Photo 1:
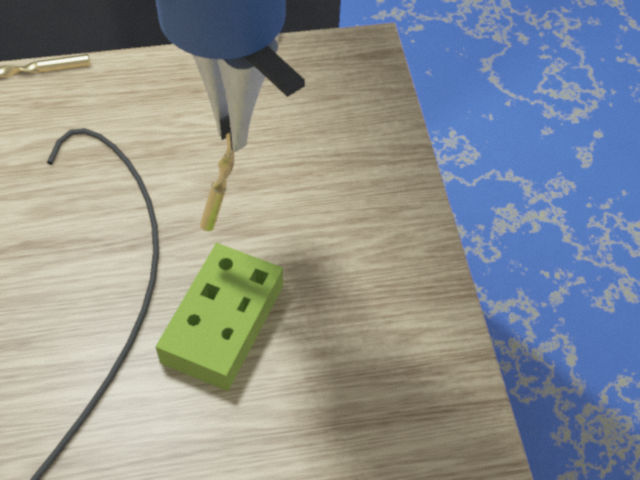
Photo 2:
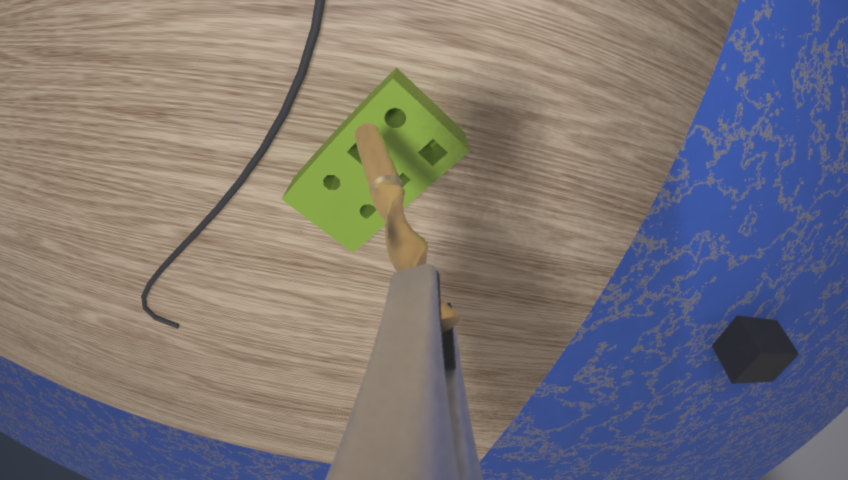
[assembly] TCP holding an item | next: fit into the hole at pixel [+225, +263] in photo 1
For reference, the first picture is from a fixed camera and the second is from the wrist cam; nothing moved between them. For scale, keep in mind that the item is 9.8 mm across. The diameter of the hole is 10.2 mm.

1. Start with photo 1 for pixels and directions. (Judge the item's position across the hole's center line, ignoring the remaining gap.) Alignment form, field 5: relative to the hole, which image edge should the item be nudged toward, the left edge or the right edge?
Right edge
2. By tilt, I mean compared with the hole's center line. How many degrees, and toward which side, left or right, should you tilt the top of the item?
15 degrees, left
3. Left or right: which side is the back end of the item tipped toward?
Right
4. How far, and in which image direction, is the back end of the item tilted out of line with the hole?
15° to the right
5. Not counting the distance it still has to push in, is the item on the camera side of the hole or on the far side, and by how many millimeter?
On the far side, 6 mm.
